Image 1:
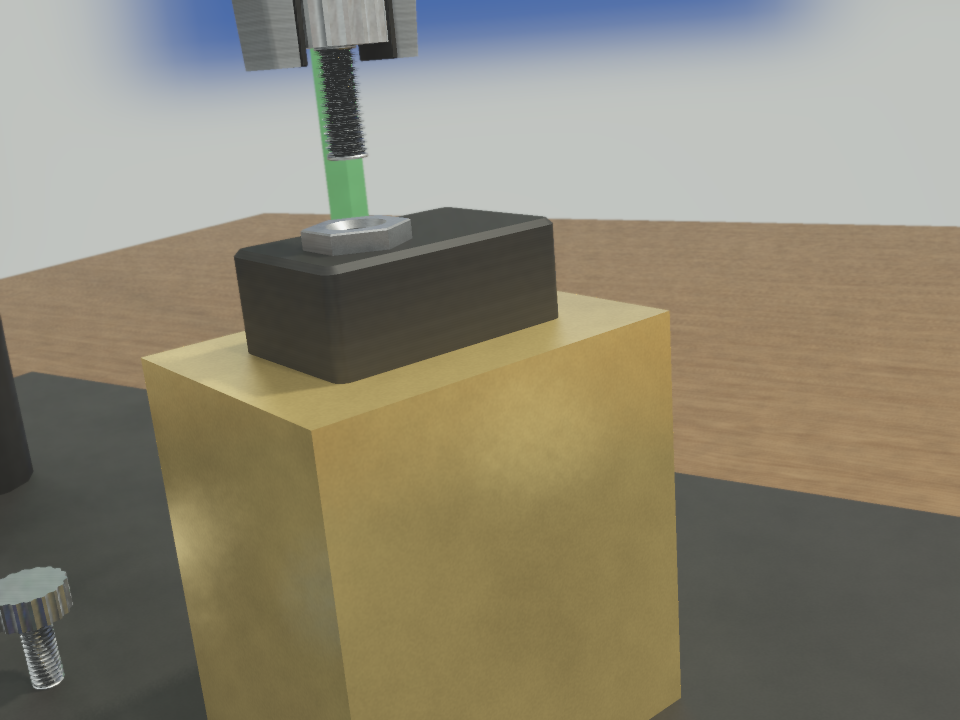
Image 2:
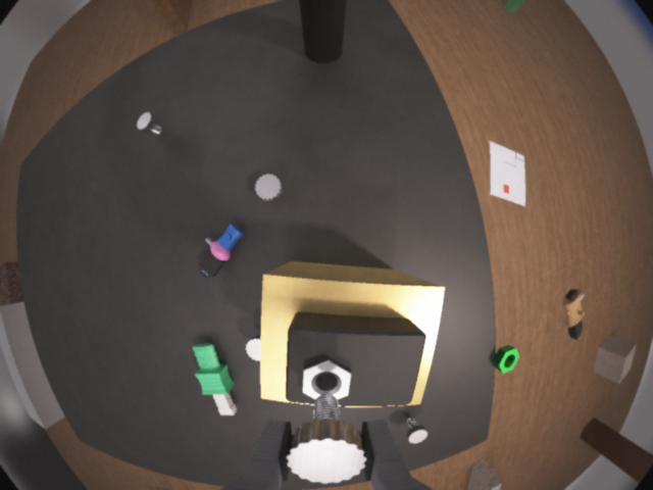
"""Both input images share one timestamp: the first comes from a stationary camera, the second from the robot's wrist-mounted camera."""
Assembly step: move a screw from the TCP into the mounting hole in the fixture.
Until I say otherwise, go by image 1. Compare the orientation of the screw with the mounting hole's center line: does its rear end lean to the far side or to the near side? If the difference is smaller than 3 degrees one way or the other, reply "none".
none
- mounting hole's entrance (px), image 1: x=355, y=224
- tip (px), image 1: x=348, y=158
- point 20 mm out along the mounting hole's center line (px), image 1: x=345, y=137
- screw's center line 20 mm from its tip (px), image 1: x=337, y=67
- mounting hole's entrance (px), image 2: x=326, y=383
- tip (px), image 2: x=326, y=402
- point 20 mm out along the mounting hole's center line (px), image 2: x=326, y=409
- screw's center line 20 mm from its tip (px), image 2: x=326, y=433
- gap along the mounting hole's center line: 15.3 mm
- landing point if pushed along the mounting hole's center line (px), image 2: x=326, y=383
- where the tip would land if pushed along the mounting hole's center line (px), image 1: x=355, y=224
